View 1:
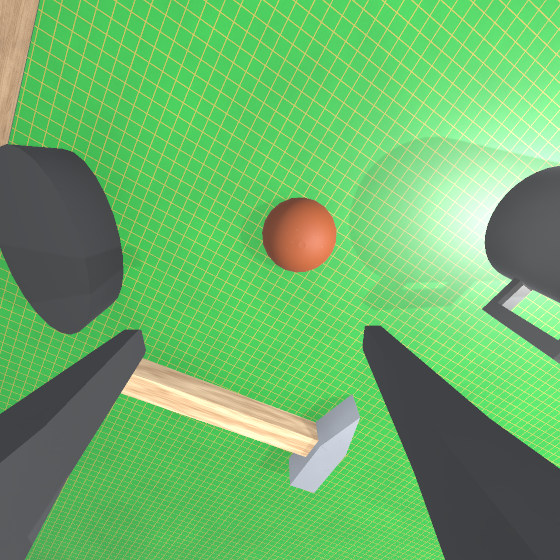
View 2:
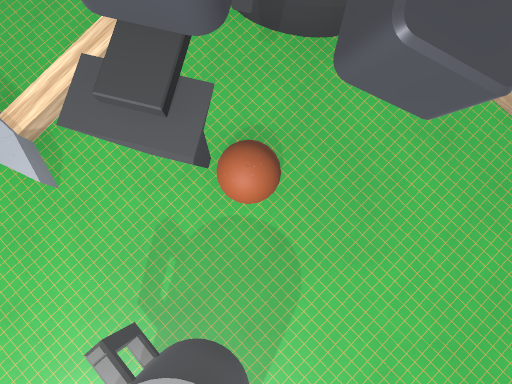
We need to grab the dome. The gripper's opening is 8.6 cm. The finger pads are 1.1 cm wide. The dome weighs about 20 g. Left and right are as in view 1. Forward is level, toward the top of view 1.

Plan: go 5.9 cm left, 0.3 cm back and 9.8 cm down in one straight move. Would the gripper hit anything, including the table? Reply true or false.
true
